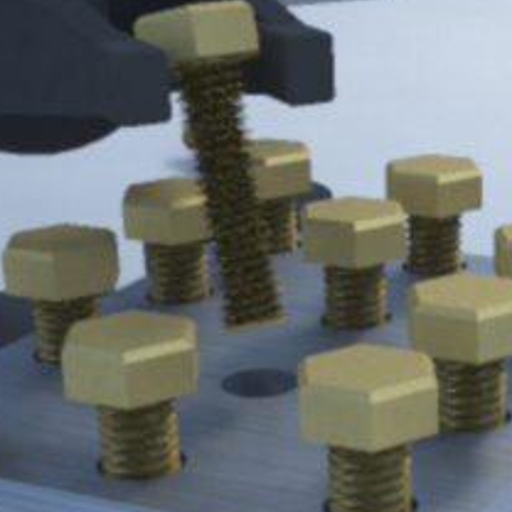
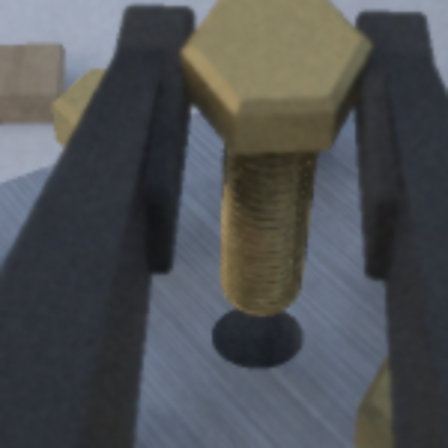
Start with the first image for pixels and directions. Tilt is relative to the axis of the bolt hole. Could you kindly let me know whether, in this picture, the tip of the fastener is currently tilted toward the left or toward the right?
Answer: The tip is tilted toward the right.

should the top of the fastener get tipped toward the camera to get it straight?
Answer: yes

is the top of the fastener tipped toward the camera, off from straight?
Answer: no

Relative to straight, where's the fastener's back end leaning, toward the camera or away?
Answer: It's leaning away from the camera.
